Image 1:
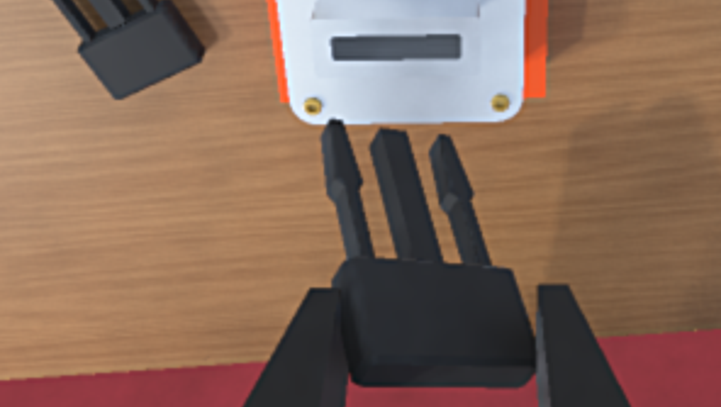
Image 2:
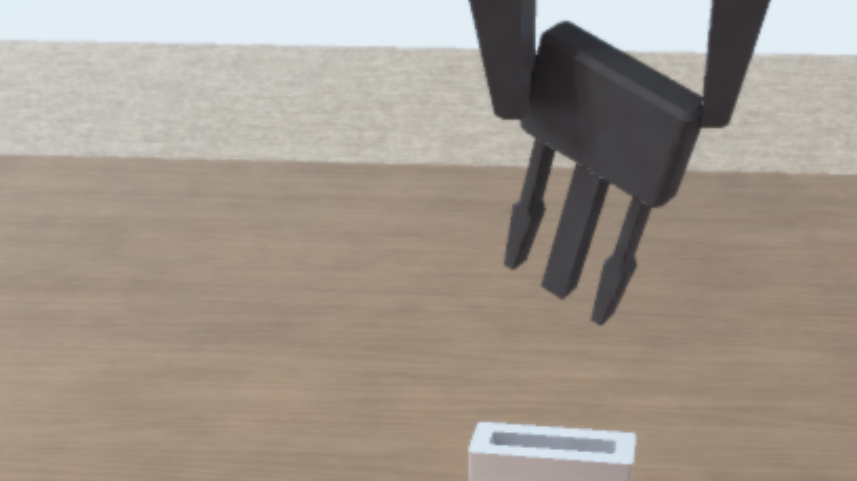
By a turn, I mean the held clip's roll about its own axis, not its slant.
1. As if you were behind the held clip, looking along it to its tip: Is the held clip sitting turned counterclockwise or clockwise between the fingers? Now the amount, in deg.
27° clockwise
